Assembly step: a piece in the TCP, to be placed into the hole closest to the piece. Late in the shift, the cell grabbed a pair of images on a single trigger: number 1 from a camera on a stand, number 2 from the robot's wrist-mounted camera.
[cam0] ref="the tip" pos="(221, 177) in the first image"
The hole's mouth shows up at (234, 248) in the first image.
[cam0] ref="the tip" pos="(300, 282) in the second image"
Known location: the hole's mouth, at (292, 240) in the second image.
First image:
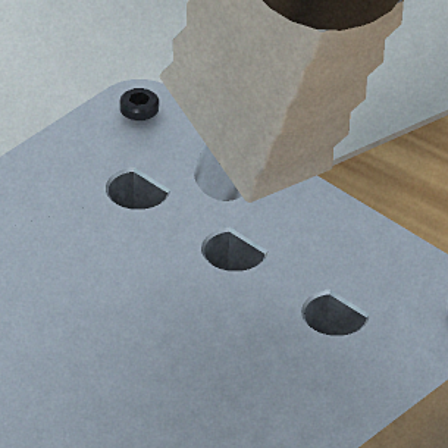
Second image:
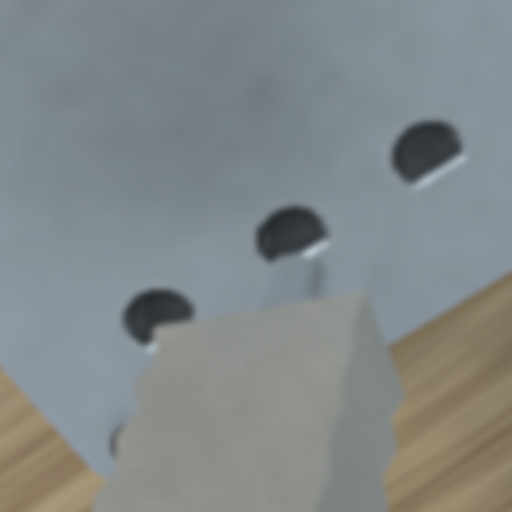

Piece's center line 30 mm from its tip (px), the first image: (292, 11)
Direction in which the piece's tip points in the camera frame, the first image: [-0.19, 0.47, 0.86]
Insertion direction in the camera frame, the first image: [0.02, 0.69, 0.72]
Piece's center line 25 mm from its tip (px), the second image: (247, 489)
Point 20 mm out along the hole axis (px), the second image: (326, 351)
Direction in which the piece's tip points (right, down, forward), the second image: [0.26, -0.53, 0.81]
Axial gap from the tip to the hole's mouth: 12 mm
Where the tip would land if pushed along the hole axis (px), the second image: (281, 222)
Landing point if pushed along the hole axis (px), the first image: (219, 257)

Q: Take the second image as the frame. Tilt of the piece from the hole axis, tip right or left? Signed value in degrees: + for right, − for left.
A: 19

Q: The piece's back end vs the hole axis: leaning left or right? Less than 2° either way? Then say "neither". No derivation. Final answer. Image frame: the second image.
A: Left

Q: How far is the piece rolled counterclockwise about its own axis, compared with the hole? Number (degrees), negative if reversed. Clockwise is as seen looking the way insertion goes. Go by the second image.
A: -12

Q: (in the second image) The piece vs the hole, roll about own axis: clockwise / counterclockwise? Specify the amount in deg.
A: Clockwise, 12°

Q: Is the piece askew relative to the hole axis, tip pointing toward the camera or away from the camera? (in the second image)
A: Toward

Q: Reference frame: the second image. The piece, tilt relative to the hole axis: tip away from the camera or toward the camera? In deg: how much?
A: Toward, 4°

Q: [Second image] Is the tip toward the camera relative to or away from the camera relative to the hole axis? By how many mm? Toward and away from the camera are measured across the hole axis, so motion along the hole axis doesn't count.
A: Toward, 2 mm

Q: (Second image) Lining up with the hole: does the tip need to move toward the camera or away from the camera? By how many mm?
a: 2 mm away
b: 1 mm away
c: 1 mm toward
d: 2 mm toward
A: a

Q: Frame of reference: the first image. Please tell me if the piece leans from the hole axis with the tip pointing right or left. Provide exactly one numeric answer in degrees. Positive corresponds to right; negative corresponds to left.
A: -13

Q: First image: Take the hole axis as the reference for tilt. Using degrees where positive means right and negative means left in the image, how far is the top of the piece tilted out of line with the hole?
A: 13°

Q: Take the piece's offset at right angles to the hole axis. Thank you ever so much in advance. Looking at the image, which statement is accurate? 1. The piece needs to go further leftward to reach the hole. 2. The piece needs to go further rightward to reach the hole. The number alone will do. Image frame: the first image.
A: 2

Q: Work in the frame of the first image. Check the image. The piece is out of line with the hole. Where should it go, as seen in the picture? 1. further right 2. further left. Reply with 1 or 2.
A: 1
